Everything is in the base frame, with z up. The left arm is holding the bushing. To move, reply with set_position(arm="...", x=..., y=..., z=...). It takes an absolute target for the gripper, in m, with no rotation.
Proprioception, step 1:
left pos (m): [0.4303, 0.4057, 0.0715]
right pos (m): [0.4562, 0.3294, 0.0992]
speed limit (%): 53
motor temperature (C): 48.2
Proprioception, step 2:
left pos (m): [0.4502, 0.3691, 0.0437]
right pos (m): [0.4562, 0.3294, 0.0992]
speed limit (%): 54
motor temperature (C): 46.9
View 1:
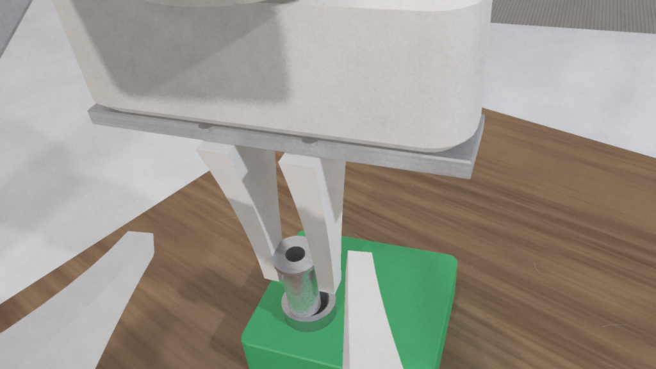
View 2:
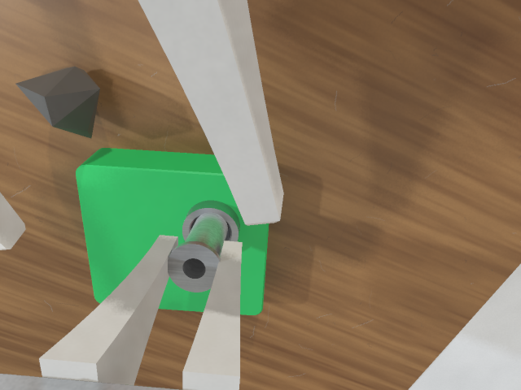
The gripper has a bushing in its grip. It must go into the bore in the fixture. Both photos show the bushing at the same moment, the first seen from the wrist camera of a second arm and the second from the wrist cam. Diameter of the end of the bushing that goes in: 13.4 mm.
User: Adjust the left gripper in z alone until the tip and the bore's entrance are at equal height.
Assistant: set_position(arm="left", x=0.4502, y=0.3691, z=0.0429)
